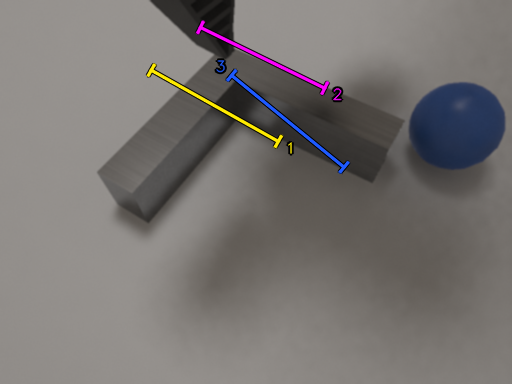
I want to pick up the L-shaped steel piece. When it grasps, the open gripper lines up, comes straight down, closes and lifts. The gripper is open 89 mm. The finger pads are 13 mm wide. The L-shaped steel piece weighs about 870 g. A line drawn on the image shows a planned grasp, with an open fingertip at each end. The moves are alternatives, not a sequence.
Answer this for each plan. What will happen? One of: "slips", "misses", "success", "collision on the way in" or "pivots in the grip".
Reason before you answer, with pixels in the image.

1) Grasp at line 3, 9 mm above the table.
Open fingertips: (231, 75) and (344, 167)
Way in: a finger hits the L-shaped steel piece at (361, 136).
Answer: collision on the way in

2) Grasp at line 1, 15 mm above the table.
Open fingertips: (151, 70) and (278, 141)
Way in: clear.
The fingers overlap it by 14 mm from their tips.
Width at the pads: 21 mm
Once gripped, the pads press on it head-on.
Weight: about 870 g
Center of mass: (246, 124), 25 mm horizontally from the middle of where it's gripped
The pads can hold that.
Answer: success
